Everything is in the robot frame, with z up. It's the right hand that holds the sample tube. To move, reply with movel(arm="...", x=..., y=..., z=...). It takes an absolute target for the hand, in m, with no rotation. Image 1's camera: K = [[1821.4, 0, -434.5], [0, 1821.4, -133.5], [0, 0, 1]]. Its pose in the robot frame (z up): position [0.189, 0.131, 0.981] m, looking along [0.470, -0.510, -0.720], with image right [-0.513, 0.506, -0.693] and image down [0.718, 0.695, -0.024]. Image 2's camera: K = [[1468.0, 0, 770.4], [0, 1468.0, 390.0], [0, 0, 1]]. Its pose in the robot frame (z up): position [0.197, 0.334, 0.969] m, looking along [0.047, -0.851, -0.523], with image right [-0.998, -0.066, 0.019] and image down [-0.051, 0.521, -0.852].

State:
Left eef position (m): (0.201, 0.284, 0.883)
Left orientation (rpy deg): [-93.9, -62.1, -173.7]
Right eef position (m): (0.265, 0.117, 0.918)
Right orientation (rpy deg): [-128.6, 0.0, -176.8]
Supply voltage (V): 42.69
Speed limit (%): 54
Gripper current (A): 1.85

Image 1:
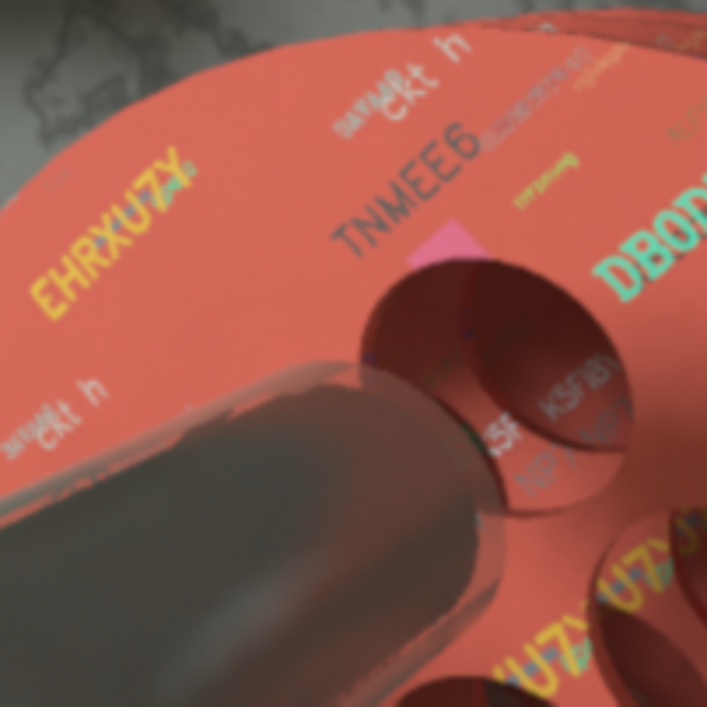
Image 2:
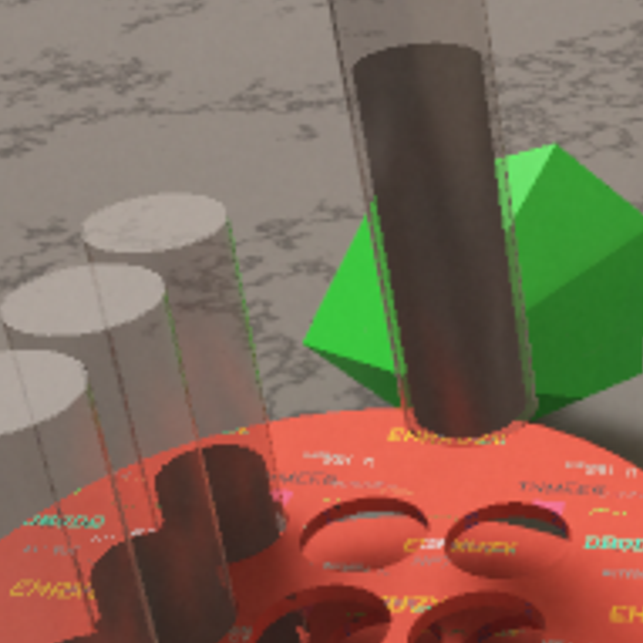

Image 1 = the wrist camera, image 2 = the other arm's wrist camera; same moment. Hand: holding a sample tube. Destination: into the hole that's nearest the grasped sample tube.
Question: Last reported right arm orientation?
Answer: [-128.6, 0.0, -176.8]

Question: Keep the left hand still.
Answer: movel(arm="left", x=0.201, y=0.284, z=0.883)

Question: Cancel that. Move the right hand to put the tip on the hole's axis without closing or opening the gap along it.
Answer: movel(arm="right", x=0.261, y=0.115, z=0.918)
